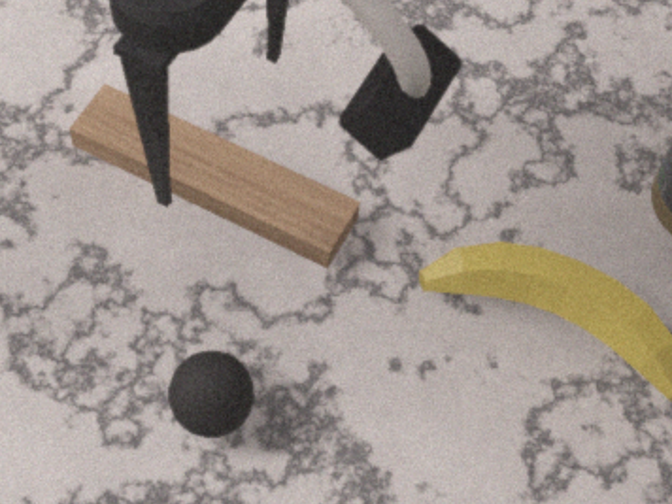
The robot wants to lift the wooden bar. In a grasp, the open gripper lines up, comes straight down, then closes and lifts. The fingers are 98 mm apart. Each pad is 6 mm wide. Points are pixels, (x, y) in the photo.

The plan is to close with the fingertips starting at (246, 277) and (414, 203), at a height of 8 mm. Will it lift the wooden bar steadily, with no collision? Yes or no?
No
